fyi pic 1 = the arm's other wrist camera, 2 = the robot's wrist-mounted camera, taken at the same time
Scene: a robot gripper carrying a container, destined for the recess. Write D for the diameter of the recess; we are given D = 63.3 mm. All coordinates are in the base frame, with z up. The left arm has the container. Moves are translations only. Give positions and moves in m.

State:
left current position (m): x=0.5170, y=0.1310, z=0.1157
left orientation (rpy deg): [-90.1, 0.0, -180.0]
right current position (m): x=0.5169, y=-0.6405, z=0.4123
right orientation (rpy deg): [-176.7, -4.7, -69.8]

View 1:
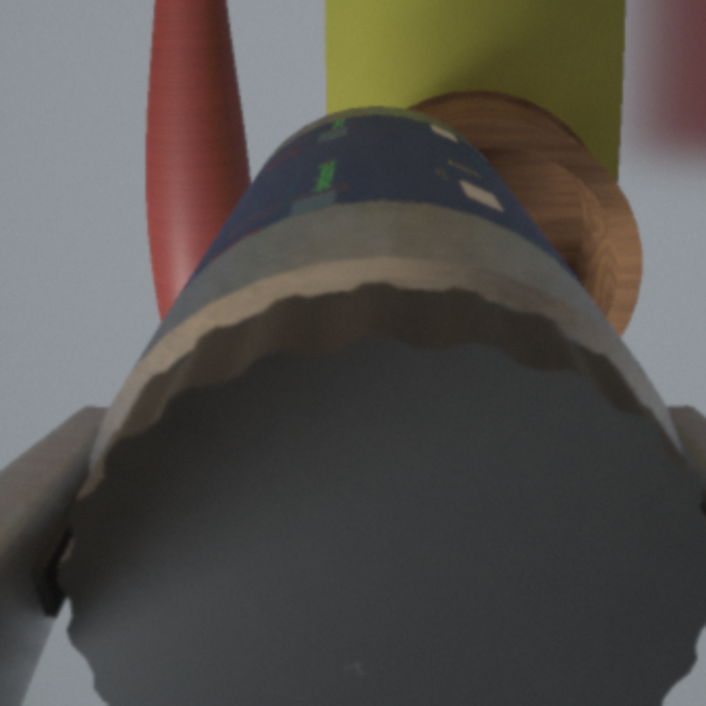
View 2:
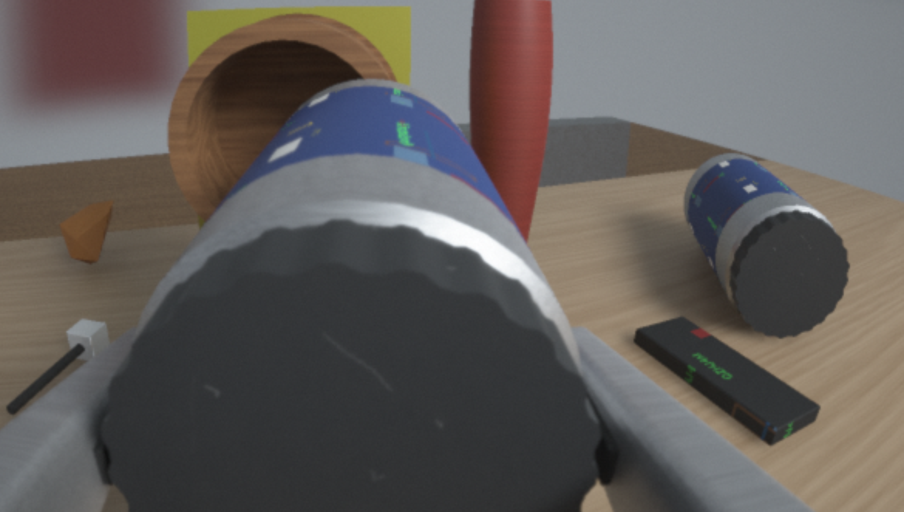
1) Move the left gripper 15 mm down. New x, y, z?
x=0.5170, y=0.1310, z=0.1007
